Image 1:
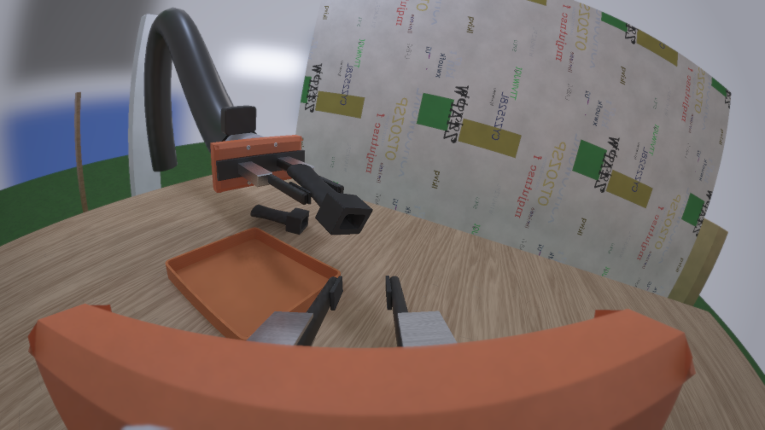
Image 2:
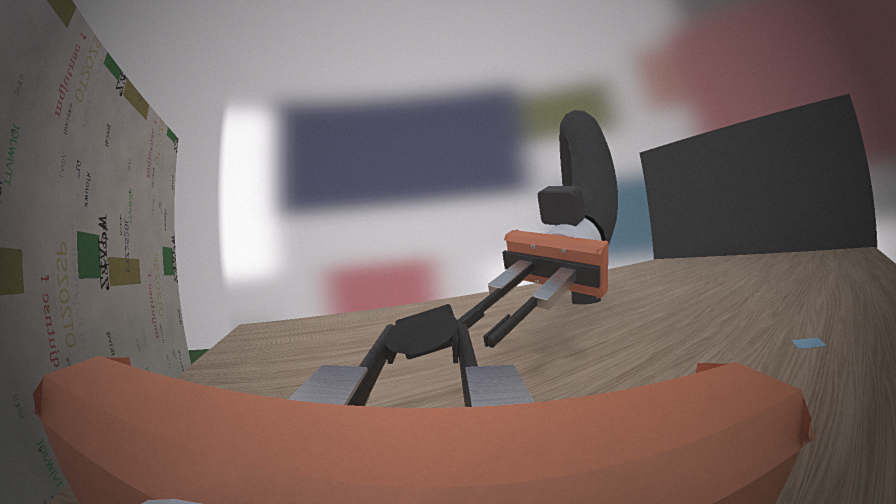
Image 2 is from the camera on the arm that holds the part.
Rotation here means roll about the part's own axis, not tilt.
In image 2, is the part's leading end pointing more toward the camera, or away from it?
Away
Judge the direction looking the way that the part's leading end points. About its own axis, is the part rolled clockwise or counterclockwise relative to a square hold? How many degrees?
Counterclockwise, 17 degrees
